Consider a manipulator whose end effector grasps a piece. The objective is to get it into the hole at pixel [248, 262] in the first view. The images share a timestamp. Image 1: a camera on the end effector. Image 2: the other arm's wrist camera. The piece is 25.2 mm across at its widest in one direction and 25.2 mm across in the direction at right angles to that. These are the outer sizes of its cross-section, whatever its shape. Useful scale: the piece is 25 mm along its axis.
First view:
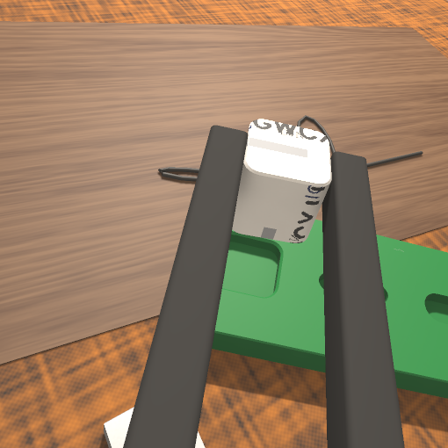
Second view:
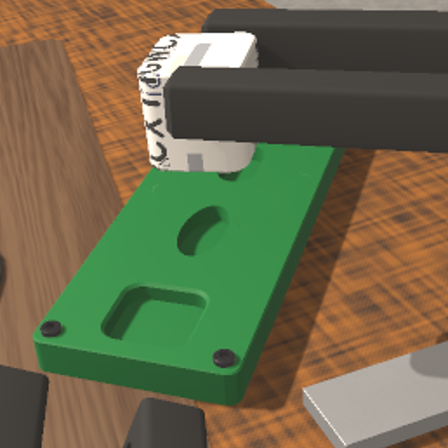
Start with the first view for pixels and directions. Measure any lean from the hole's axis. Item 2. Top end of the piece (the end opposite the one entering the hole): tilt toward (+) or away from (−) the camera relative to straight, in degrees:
-2.0°
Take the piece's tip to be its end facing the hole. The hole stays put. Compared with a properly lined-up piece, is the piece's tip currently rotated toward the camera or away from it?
The tip is rotated 2.0° toward the camera.
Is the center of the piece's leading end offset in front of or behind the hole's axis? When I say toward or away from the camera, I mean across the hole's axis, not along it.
in front
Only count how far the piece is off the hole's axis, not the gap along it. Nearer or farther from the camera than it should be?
nearer
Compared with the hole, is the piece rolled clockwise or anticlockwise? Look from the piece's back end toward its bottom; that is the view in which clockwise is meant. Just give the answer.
anticlockwise
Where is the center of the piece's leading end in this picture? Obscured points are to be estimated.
(269, 208)
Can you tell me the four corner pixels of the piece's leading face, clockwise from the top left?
(237, 175), (305, 189), (306, 245), (227, 231)
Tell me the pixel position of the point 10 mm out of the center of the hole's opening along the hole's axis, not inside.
(253, 248)
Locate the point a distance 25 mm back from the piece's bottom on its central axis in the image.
(289, 150)
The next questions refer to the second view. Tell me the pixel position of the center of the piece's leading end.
(207, 148)
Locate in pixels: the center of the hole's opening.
(155, 313)
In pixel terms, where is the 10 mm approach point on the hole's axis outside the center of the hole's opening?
(152, 286)
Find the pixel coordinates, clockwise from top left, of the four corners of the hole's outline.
(130, 281), (211, 293), (182, 348), (97, 333)
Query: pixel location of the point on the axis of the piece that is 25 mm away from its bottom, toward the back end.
(197, 53)
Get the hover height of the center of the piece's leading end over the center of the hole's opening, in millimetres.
58.1 mm
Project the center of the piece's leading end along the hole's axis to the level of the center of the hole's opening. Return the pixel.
(218, 325)
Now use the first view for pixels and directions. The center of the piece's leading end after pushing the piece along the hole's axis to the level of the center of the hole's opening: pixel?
(236, 306)
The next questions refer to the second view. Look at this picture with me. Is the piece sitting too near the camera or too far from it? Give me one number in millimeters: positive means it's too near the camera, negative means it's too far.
+8.6 mm
